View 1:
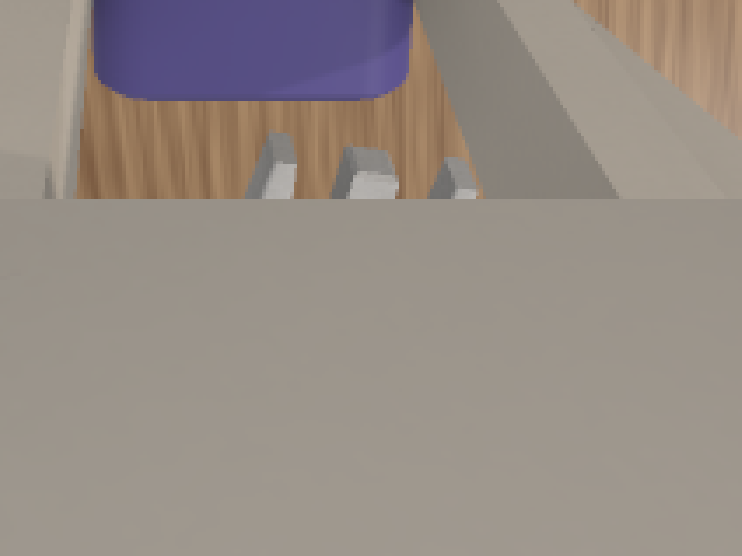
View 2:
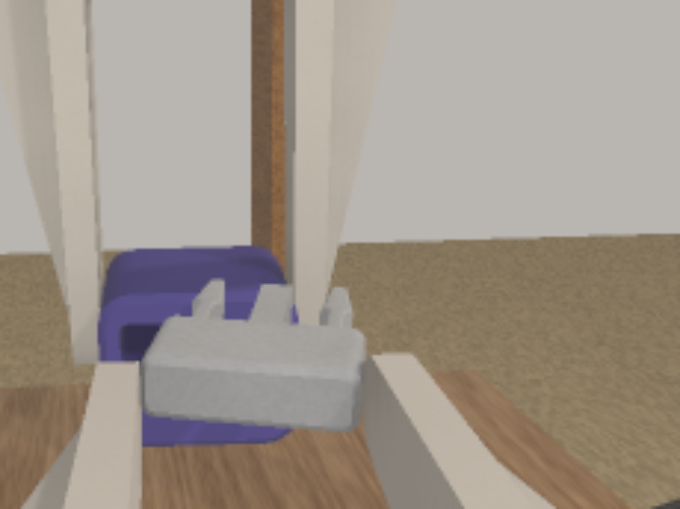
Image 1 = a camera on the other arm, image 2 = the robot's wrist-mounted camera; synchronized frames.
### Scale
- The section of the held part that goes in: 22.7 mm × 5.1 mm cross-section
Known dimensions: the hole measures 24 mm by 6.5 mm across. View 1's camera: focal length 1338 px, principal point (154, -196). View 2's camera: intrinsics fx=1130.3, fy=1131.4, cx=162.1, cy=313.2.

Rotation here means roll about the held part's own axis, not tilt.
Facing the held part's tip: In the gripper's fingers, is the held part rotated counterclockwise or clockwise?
Counterclockwise

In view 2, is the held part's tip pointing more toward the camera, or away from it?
Away

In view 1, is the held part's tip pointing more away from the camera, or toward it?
Toward

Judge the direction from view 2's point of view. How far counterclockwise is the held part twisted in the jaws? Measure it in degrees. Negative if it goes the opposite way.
-2
